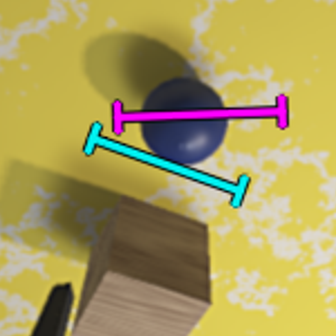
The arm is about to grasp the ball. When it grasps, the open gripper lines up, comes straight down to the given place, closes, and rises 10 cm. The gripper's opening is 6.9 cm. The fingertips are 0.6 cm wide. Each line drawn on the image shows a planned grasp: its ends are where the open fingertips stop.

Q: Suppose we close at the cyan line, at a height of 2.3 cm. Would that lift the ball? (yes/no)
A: no
